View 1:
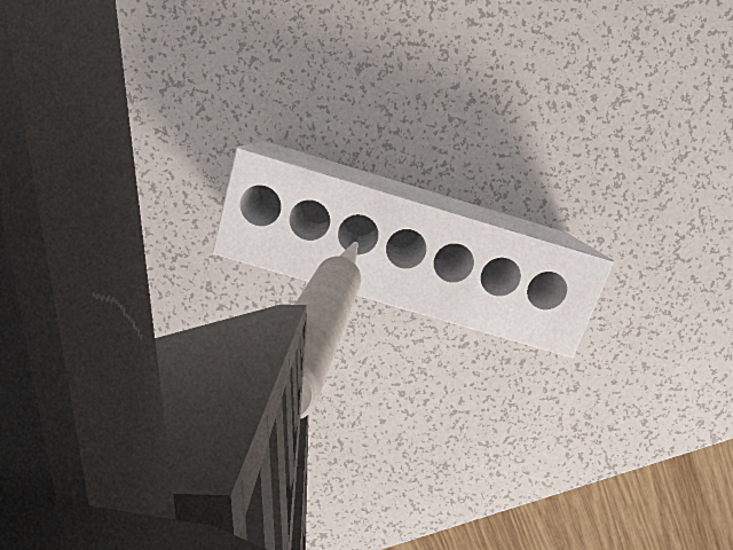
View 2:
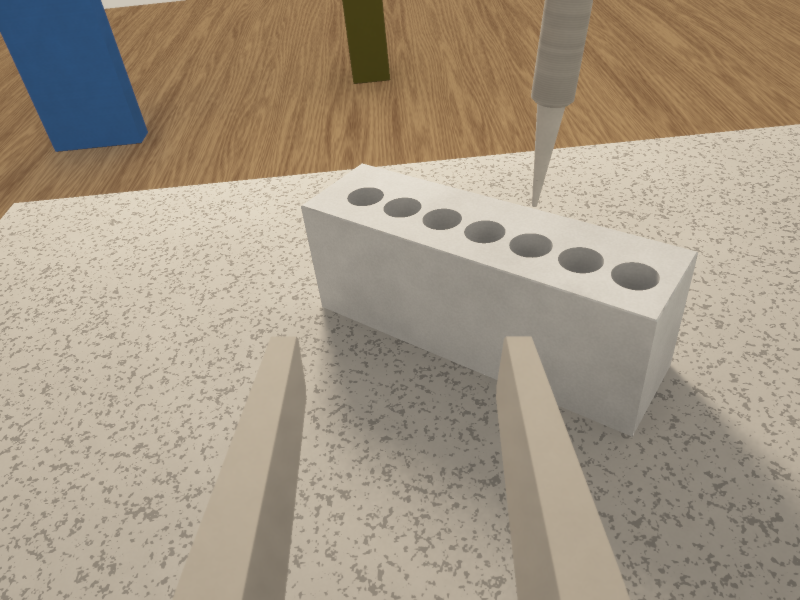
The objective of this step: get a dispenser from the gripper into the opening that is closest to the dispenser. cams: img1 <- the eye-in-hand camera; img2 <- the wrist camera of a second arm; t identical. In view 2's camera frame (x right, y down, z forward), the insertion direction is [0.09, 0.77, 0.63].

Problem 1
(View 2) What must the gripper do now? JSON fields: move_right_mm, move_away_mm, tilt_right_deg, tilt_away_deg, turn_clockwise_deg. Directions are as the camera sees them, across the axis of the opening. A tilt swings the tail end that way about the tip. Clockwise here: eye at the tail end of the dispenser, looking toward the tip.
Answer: {"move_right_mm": -0.5, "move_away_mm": 0.0, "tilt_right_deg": -6, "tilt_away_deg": -2, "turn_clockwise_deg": 0}
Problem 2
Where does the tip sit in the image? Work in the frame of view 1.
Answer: (355, 244)
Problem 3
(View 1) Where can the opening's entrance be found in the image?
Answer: (358, 234)
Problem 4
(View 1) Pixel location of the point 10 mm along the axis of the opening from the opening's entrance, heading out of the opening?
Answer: (357, 240)
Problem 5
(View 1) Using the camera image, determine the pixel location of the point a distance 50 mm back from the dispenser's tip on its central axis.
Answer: (327, 300)
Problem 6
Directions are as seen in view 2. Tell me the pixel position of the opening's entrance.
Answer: (530, 245)
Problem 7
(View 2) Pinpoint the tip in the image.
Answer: (534, 205)
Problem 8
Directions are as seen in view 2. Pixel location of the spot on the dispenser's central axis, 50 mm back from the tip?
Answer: (562, 37)
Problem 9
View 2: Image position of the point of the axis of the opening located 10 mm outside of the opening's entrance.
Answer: (532, 218)
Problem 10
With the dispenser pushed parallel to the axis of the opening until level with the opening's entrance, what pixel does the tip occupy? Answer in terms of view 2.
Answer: (532, 245)
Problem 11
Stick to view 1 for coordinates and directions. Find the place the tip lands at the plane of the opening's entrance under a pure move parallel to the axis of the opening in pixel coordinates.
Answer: (356, 234)
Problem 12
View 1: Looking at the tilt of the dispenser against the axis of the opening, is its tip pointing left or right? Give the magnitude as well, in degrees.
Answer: right, 6°
